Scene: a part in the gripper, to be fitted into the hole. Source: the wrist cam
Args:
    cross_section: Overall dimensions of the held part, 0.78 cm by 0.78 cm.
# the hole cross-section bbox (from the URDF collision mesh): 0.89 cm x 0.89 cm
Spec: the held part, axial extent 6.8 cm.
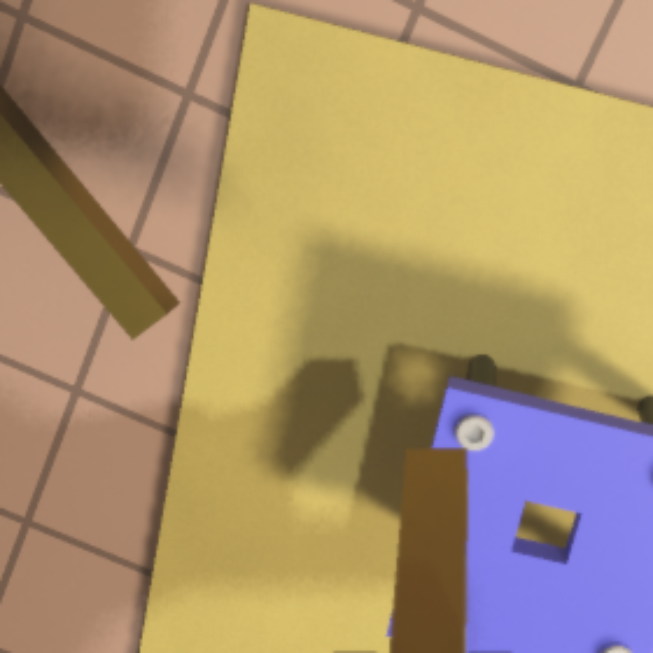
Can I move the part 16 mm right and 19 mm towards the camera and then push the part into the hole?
No. That move goes the wrong way. Tilt the part's rear end 3° left and 18° towards the camera, pivoting on its tip. Roll it 14° clockwise, as seen from its rear end. Shift the part 16 mm right and 19 mm away from the camera. Then guide it straight in.

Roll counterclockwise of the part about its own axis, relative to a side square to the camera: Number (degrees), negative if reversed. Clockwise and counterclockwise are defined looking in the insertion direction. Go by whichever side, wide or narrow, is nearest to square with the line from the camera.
4

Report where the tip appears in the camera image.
(438, 471)

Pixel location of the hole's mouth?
(546, 532)

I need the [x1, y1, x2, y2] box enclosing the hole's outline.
[510, 500, 581, 564]

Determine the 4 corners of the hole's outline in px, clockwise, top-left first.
(525, 500), (581, 513), (566, 564), (510, 551)

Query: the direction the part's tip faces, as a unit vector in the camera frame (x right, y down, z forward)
[-0.02, -0.58, 0.81]

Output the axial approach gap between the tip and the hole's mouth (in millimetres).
22

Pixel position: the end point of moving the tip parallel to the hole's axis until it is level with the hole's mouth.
(448, 414)

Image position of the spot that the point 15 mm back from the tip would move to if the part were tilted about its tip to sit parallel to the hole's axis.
(428, 521)
